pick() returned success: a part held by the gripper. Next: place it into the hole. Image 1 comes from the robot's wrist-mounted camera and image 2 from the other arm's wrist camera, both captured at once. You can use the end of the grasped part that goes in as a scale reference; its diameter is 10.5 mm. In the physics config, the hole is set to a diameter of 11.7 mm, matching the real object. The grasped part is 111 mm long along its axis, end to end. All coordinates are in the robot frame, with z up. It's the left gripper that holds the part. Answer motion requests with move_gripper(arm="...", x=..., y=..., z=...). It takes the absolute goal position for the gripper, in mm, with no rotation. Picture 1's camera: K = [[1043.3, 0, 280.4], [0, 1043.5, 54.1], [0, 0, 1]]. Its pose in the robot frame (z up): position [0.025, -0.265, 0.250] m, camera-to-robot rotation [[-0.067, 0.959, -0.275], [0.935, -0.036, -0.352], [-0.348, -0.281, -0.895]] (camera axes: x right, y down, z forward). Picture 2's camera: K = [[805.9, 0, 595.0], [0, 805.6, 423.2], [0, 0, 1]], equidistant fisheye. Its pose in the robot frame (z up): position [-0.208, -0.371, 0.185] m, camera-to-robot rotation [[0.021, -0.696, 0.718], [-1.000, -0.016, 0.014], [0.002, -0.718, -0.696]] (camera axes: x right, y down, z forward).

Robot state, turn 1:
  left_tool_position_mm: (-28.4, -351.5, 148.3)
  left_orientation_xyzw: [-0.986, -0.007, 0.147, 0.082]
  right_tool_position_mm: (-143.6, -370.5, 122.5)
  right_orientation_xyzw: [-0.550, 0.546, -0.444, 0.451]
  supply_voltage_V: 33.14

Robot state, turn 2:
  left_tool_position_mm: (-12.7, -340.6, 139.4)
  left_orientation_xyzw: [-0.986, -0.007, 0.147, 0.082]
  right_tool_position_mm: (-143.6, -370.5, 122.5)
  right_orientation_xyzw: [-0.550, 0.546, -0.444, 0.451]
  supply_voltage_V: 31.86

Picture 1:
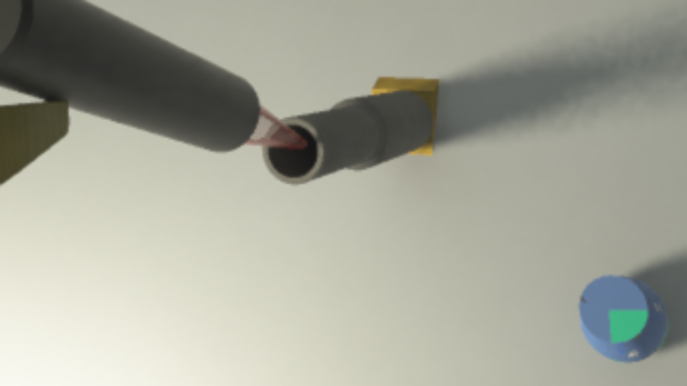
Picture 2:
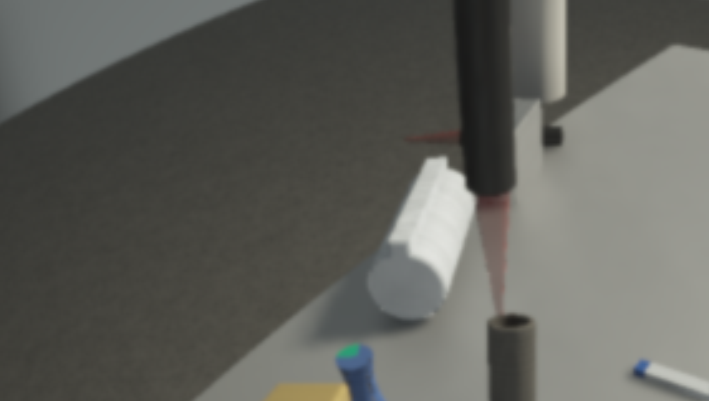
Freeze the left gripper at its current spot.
move_gripper(arm="left", x=-12.7, y=-340.6, z=139.4)

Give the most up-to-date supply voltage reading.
31.86 V
